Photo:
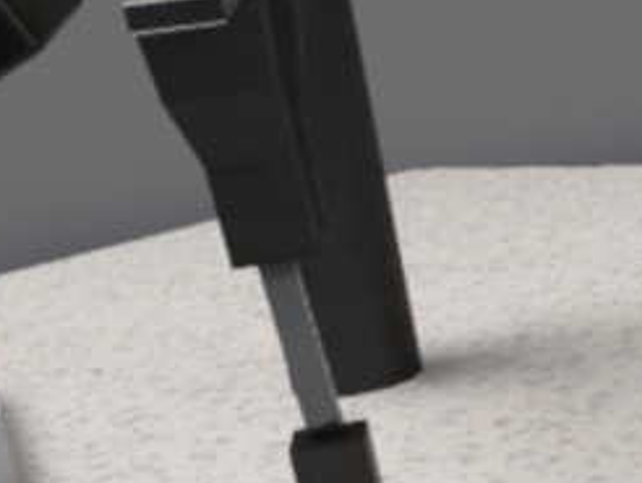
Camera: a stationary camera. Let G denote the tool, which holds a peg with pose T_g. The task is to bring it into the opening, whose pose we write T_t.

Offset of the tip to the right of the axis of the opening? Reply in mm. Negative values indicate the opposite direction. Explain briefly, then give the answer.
Tip at (325, 425), opening at (328, 434)
Gap along the axis ≈ 2.3 mm
Pushed straight in, it lands at (327, 434)
Its miss has a component of 0.4 px to the left
Scale that way ≈ 4.65 px/mm
Offset = 0.4 / 4.65 = 0.1 mm
Answer: -0.1
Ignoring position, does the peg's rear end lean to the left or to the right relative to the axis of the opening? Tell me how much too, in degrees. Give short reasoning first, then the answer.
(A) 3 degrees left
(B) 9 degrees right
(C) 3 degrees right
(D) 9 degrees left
Tip at (325, 425)
30 mm back along its center line: (287, 298)
If it were straight, that would be at (295, 299)
The difference has a component of 7.7 px to the left
At about 4.73 px/mm, that's 7.7 / 4.73 = 1.6 mm
Its rear end leans asin(1.6 / 30) = 3° that way, so its tip points to the right
Answer: A
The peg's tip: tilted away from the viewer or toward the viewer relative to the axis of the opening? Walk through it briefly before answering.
If it were straight, the peg would be seen about 68° from end-on
It's seen about 100° from end-on
Its rear end leans 100 - 68 = 32° away from the viewer, so its tip points toward the viewer
Answer: toward
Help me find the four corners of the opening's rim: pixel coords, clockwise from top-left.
(309, 434), (347, 428), (346, 434), (308, 441)
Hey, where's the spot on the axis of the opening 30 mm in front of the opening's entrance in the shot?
(297, 309)
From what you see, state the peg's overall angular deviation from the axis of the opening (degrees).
33 degrees
